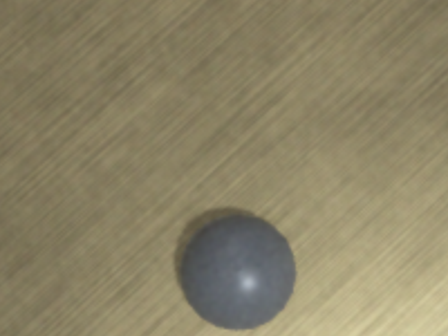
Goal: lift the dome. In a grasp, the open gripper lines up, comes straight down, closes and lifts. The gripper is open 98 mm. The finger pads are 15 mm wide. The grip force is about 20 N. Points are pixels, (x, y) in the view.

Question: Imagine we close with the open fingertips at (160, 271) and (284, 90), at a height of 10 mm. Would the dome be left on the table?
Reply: Yes.
